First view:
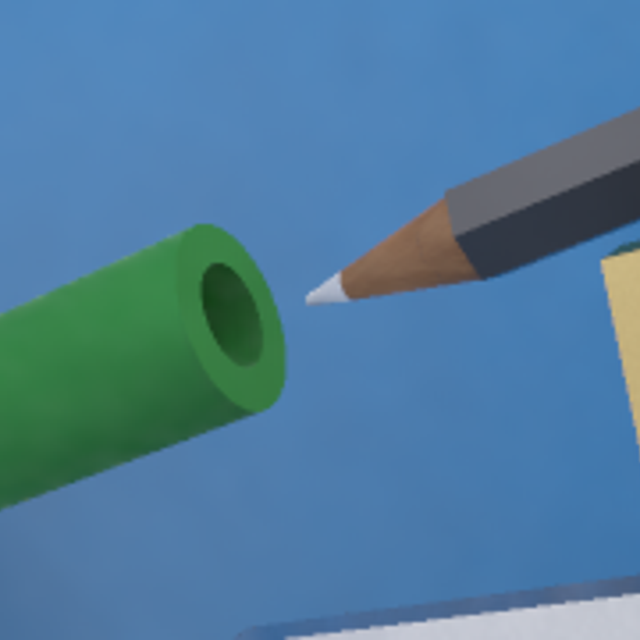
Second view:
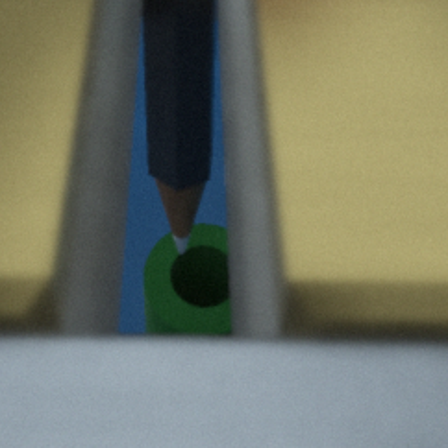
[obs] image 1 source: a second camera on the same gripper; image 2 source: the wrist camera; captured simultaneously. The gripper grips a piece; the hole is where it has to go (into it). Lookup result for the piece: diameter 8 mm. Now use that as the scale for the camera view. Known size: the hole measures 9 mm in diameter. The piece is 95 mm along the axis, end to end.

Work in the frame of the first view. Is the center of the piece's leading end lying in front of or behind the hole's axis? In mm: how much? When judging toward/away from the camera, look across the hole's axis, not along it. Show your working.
The first view: leading end at (308, 301), hole at (232, 314)
The second view: leading end at (181, 250), hole at (203, 275)
Let g be the gap along the axis, d the offset away from the first view's camera, and s the offset downward in the first view
s ≈ 1.4 mm
In the first view it looks 6.1 mm out along the axis: 0.86 g + 0.5 d = 6.1
In the second view it looks -2.8 mm across the axis (right is positive): 0.86 d + 0.51 s = -2.8
Solving: g = 9.5 mm, d = -4.1 mm
Answer: In front, 4.1 mm
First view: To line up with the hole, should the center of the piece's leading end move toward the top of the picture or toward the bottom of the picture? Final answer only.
Up
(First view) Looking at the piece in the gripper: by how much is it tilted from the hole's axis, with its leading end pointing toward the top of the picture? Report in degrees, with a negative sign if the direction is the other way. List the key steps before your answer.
Leading end at (308, 301)
20 mm back along its center line: (524, 212)
If it were straight, that would be at (524, 212)
The difference has a component of 0.0 px toward the bottom of the picture
At about 14.15 px/mm, that's 0.0 / 14.15 = 0.0 mm
Its back end leans asin(0.0 / 20) = 0° that way
Answer: 0
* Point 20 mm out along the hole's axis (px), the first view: (428, 232)
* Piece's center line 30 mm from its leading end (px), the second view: (180, 64)
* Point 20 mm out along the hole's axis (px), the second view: (205, 171)
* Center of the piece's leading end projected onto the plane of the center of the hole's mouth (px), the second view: (181, 297)
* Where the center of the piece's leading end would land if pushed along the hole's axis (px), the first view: (216, 339)
